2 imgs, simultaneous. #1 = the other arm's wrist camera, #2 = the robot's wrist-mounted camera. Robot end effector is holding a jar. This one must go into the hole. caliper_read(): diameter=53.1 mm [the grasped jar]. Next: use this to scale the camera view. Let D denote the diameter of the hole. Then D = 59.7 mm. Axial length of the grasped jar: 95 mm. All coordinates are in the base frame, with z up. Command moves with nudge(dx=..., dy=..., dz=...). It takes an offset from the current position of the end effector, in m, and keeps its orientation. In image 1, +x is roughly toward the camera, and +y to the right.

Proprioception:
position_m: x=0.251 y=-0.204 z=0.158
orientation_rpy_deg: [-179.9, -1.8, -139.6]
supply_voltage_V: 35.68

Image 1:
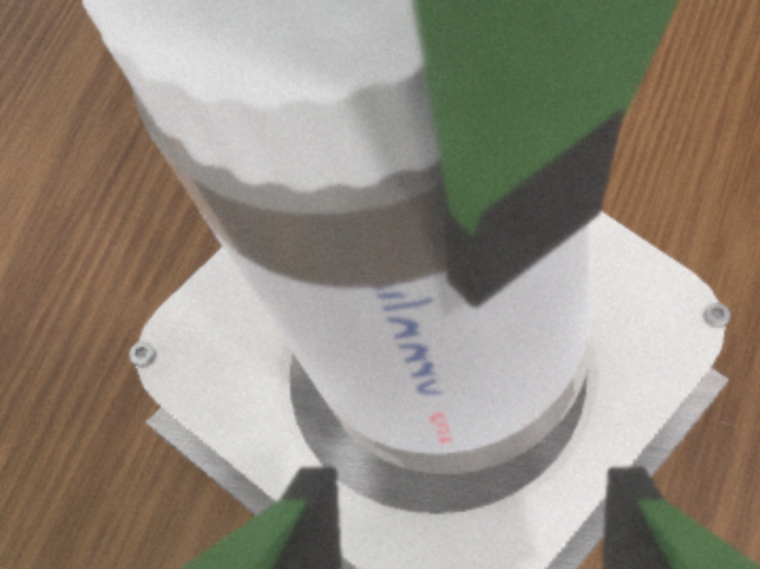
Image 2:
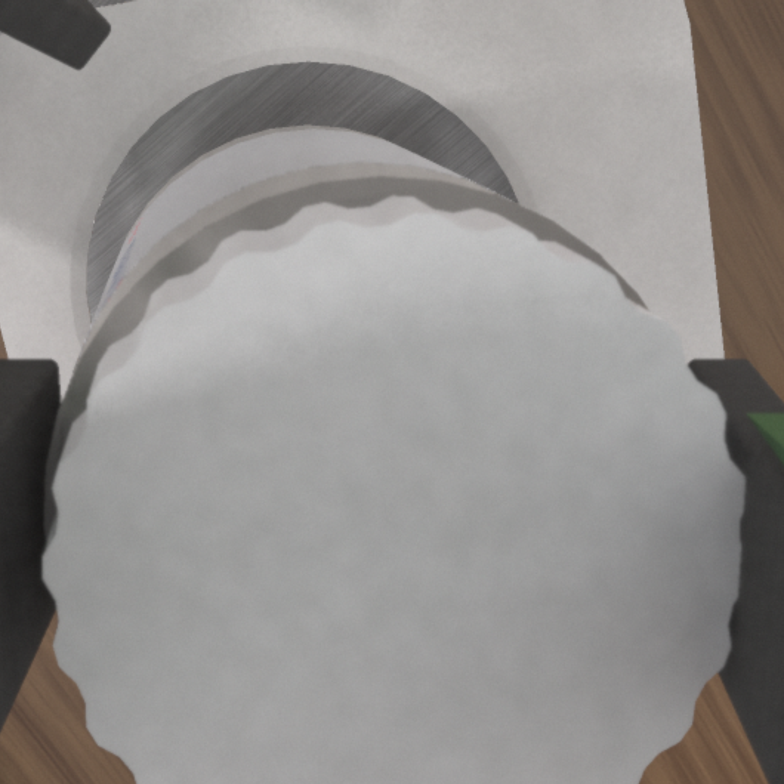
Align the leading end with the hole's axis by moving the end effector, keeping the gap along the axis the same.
nudge(dx=0.003, dy=-0.003, dz=0.000)

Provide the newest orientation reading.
[-179.9, -1.8, -139.6]

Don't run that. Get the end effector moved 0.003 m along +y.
nudge(dx=0.000, dy=0.003, dz=0.000)
